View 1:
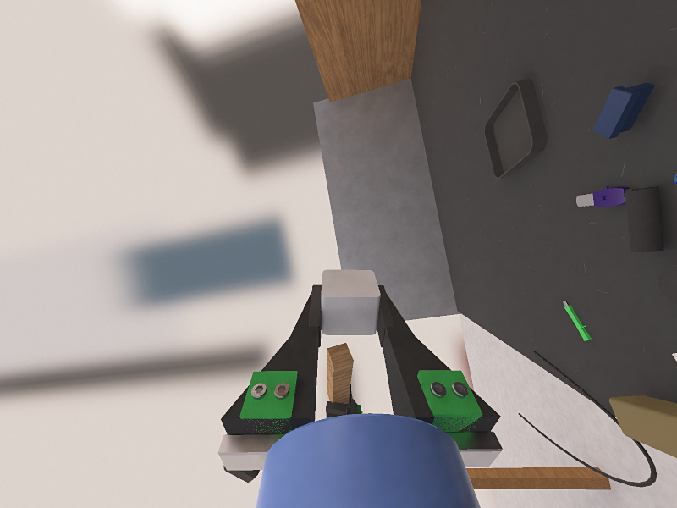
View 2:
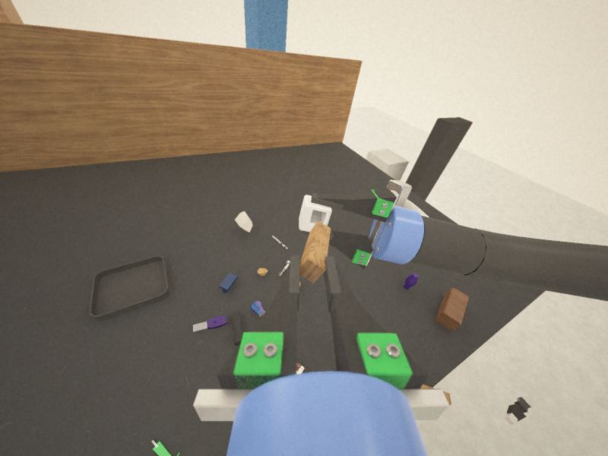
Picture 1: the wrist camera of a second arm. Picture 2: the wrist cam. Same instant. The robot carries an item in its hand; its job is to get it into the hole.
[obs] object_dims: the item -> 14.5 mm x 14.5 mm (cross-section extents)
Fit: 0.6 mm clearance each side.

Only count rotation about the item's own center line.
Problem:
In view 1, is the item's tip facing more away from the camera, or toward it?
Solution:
Toward

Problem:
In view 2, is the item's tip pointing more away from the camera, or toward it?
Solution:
Away

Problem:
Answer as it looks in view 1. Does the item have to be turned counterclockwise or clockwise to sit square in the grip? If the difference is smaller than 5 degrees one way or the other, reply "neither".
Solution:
Clockwise

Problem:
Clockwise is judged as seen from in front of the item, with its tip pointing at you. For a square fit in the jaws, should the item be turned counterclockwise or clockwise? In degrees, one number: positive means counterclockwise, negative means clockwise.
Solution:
-30

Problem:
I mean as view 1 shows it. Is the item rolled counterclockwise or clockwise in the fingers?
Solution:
Counterclockwise

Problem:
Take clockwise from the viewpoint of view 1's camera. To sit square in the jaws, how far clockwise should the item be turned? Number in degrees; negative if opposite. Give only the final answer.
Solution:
30
